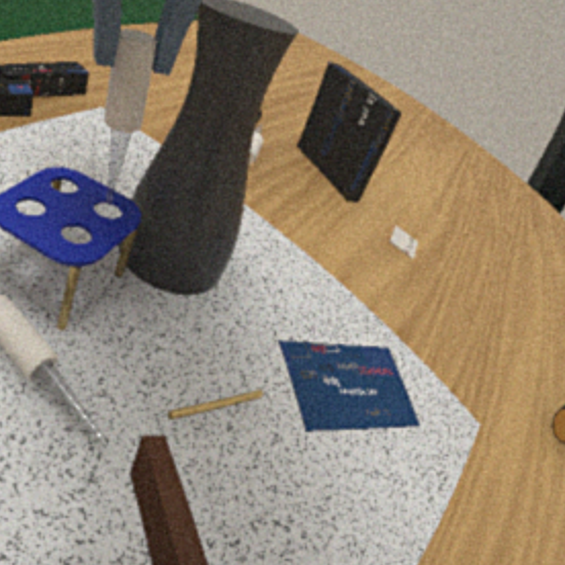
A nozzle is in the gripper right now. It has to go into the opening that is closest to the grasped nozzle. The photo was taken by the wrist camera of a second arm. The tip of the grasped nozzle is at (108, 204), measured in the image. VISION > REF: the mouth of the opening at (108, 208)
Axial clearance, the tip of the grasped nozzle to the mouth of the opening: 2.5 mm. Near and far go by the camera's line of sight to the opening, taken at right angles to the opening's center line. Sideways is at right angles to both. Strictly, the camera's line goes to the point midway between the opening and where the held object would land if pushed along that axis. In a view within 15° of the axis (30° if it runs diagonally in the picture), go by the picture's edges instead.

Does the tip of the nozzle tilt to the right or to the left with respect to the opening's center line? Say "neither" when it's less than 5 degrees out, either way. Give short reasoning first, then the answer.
Tip at (108, 204)
50 mm back along its center line: (124, 109)
If it were straight, that would be at (129, 109)
The difference has a component of 4.9 px to the left
At about 2.42 px/mm, that's 4.9 / 2.42 = 2.0 mm
Its back end leans asin(2.0 / 50) = 2° that way, so its tip points to the right
=> neither
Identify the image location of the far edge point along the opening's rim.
(110, 200)
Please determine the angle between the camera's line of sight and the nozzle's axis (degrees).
55
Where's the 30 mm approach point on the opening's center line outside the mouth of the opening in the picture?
(121, 154)
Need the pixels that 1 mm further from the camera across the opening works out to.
1.2
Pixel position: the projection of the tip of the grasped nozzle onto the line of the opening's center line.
(109, 204)
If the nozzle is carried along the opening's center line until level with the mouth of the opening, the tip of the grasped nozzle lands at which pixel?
(107, 209)
